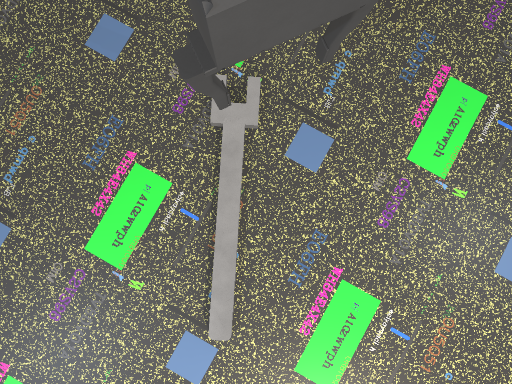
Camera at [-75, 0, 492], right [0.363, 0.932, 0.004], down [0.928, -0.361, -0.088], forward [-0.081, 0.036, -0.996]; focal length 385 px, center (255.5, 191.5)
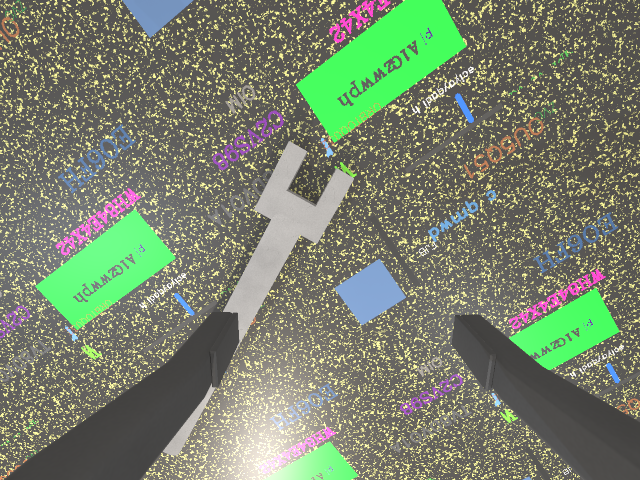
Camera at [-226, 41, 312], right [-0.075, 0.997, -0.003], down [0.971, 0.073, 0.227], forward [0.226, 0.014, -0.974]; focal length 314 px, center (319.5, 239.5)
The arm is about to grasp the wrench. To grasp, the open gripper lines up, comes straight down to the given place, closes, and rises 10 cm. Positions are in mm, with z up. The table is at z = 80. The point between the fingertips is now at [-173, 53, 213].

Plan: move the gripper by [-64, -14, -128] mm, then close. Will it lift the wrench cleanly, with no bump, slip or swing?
No.

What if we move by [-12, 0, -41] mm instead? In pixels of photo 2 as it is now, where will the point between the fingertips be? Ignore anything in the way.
[341, 261]

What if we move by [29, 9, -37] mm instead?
[353, 345]

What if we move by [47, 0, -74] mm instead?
[329, 337]

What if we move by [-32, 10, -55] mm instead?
[363, 214]
